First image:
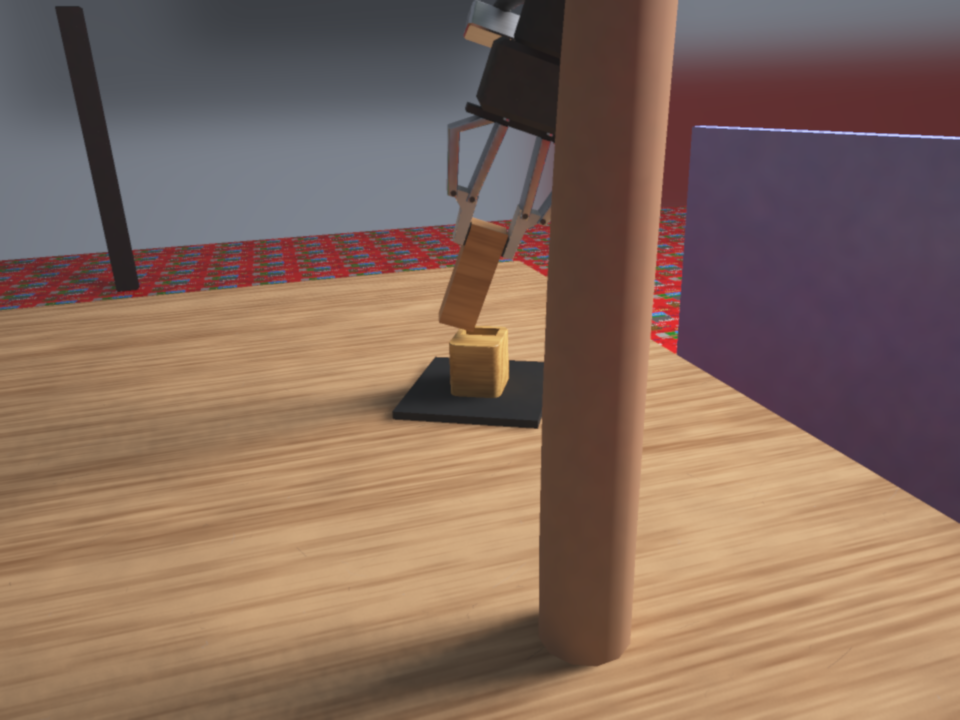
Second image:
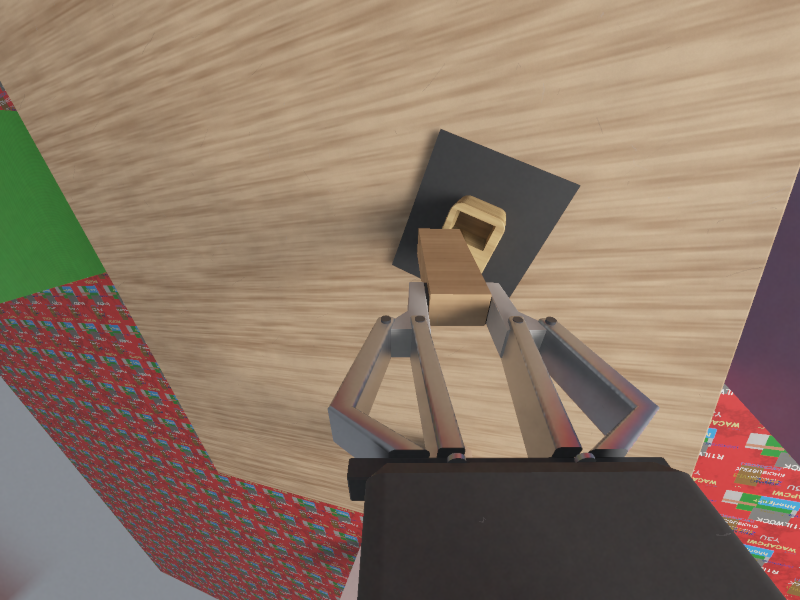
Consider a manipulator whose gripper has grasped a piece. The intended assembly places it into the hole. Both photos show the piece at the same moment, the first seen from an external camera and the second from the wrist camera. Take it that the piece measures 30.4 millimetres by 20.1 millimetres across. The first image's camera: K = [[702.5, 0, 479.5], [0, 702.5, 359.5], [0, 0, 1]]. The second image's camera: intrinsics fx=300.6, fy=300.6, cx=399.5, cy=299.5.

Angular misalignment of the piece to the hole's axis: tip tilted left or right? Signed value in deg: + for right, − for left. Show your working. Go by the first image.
Tip at (455, 322)
50 mm back along its center line: (474, 269)
If it were straight, that would be at (452, 265)
The difference has a component of 20.9 px right
At about 1.21 px/mm, that's 20.9 / 1.21 = 17.3 mm
Its back end leans asin(17.3 / 50) = 20° that way, so its tip points left
Answer: -20
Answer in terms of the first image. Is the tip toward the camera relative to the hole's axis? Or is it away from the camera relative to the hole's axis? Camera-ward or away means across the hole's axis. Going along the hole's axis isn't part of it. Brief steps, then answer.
The first image: tip at (455, 322), hole at (480, 331)
The second image: tip at (437, 241), hole at (470, 230)
Let g be the gap along the axis, d the offset away from the first image's camera, and s the offset to the right in the first image
s ≈ -21.3 mm
In the first image it looks 8.1 mm out along the axis: 0.95 g + 0.31 d + 0.01 s = 8.1
In the second image it looks 17.7 mm out along the axis: 0.24 g - 0.93 d - 0.28 s = 17.7
Solving: g = 11.9 mm, d = -9.6 mm
Answer: toward
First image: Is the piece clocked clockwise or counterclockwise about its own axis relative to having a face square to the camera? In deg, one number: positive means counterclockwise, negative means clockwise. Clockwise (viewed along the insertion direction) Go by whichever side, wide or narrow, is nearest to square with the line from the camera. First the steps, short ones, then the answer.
Across its tip, its midline runs from (438, 318) to (472, 327)
Square to the camera, that would run from (438, 316) to (472, 328)
So it's rolled about 10° counterclockwise
Answer: +10
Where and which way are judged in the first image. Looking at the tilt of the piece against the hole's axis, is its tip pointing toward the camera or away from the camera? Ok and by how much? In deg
away, 6°
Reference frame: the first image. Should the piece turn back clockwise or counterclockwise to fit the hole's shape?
clockwise
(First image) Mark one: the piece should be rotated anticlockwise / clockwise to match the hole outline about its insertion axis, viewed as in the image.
clockwise
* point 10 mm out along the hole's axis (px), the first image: (480, 320)
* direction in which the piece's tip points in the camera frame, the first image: [-0.32, 0.85, 0.41]
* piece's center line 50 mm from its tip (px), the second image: (447, 273)
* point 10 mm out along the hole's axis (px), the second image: (468, 233)
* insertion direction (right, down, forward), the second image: [0.32, -0.42, 0.85]
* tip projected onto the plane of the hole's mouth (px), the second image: (441, 237)
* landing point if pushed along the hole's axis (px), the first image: (456, 335)
